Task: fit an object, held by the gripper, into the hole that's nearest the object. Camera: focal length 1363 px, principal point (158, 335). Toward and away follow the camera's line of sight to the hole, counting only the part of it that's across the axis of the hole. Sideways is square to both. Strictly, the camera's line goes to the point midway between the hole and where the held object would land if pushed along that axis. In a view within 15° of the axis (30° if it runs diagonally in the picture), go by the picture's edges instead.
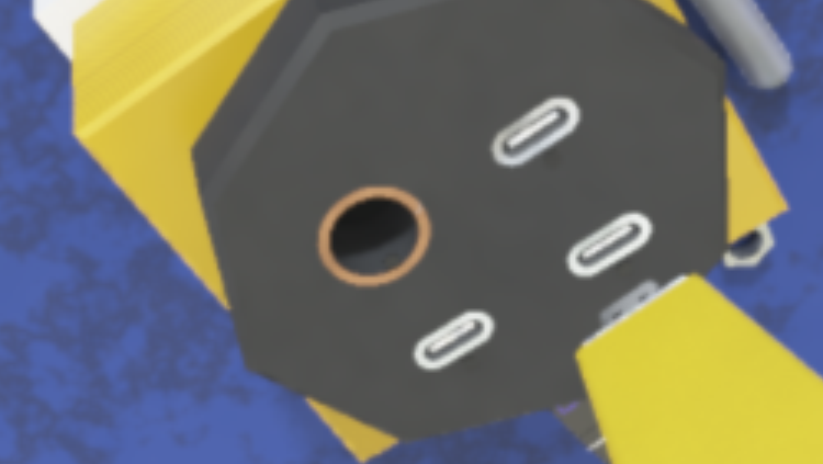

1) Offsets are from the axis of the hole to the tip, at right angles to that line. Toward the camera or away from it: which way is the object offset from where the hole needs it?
Away
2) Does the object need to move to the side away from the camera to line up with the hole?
No
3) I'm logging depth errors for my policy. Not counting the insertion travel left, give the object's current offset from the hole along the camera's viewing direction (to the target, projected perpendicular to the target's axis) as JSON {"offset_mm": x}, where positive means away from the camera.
{"offset_mm": 3}
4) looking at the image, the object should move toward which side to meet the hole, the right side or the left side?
the right side
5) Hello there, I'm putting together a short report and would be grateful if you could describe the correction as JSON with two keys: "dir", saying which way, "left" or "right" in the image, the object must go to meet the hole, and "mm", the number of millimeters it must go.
{"dir": "right", "mm": 2}
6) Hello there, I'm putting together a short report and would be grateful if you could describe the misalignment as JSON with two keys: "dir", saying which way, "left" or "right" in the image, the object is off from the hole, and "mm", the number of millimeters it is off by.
{"dir": "left", "mm": 2}
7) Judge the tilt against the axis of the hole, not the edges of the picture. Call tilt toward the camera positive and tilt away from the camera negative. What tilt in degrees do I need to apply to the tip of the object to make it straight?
+12°
